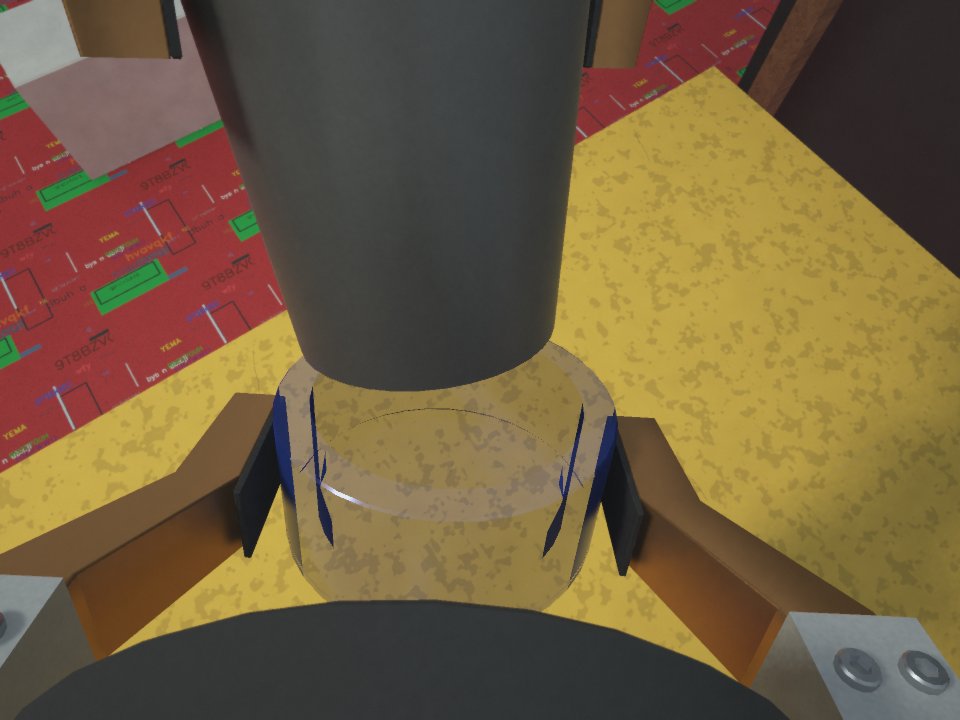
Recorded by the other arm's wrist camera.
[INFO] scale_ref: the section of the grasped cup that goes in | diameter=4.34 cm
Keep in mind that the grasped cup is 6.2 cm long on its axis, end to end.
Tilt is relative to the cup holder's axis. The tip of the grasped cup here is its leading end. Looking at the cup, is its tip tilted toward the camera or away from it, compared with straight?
toward
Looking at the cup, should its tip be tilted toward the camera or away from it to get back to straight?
away
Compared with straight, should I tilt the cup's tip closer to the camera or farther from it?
Farther from the camera.
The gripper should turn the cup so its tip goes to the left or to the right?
So the tip goes to the left.
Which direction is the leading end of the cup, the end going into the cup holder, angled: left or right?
right
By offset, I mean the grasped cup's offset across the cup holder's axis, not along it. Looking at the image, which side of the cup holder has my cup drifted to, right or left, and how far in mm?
Left, 4.3 mm
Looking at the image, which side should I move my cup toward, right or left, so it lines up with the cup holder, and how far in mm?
Right, 4.3 mm
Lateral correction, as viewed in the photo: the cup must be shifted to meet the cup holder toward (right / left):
Right
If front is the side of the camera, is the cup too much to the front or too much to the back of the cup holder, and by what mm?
Too much to the back, 0.8 mm.
